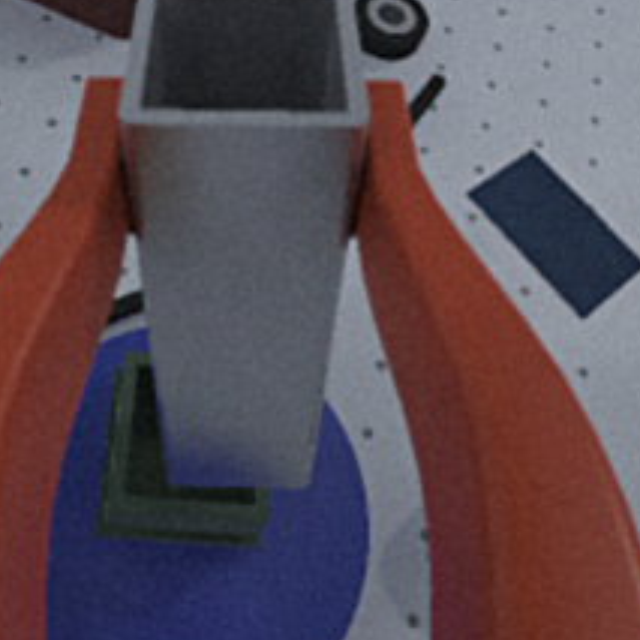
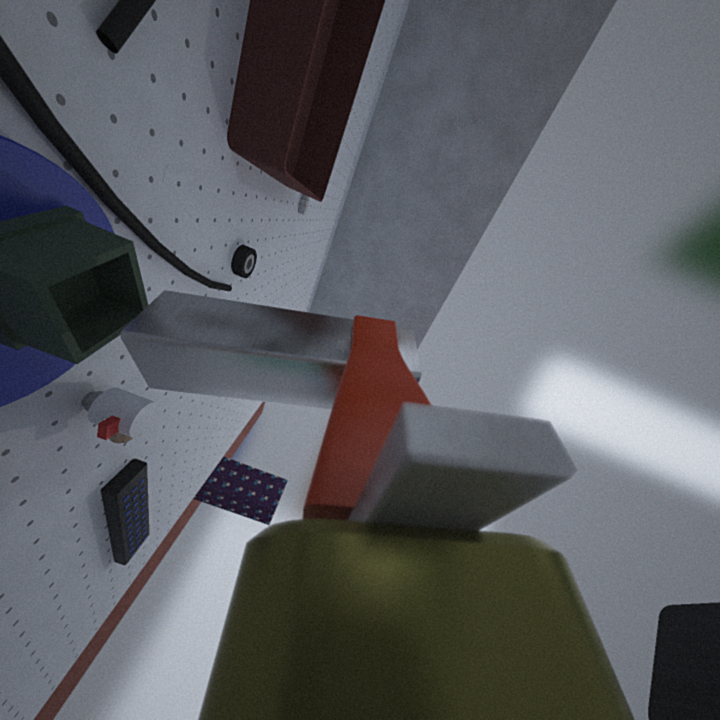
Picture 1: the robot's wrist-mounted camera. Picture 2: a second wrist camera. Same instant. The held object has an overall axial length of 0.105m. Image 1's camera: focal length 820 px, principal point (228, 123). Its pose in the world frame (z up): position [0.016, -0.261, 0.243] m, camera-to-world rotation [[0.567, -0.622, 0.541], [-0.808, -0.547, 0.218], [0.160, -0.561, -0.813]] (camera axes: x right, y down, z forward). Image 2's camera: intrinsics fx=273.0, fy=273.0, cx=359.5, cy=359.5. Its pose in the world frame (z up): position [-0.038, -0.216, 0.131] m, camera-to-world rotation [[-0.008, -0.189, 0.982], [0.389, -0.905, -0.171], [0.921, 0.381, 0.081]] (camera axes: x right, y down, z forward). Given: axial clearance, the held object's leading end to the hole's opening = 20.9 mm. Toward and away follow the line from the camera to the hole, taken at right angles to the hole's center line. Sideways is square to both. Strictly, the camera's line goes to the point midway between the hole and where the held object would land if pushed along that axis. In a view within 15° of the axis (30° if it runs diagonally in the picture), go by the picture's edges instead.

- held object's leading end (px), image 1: (239, 417)
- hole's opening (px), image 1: (194, 432)
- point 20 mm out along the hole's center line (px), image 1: (205, 409)
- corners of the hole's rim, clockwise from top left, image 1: (137, 364), (257, 374), (254, 505), (124, 495)
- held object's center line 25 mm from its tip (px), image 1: (240, 359)
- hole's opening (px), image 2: (105, 302)
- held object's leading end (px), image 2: (158, 339)
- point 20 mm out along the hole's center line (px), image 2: (156, 322)
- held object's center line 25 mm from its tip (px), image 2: (222, 347)
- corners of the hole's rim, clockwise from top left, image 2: (47, 287), (128, 252), (144, 312), (82, 353)
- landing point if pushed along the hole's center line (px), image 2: (107, 319)
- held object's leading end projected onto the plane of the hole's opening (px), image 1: (224, 441)

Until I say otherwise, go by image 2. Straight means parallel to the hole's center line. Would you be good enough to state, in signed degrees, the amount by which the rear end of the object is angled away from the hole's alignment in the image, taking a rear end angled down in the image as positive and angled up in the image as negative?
-14°

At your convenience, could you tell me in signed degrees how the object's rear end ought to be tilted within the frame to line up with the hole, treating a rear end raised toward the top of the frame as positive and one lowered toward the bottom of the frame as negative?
-14°

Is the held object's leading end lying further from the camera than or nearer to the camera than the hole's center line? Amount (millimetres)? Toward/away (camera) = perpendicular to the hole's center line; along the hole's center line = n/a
5.0 mm further

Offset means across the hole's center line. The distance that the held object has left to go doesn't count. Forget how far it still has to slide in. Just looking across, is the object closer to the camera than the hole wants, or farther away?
farther away

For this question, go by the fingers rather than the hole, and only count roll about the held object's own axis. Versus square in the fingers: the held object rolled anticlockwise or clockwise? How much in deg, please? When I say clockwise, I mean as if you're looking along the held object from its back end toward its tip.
0°
